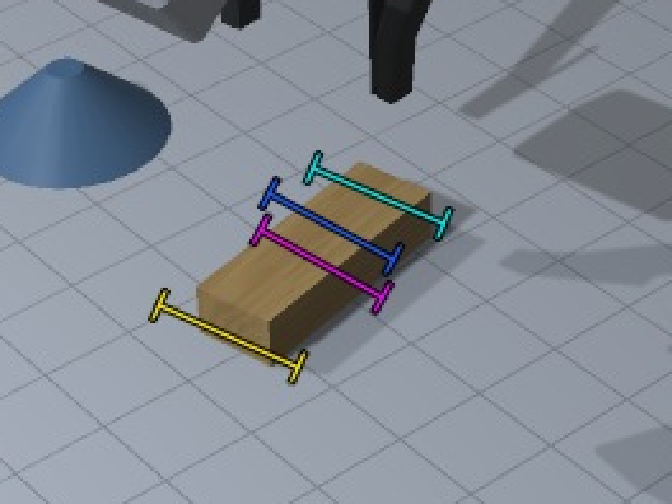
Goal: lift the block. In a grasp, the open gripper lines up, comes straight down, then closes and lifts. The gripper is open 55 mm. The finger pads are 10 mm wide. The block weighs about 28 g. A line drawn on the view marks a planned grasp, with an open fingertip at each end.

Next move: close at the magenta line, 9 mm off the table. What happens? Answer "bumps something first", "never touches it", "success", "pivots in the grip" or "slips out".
success
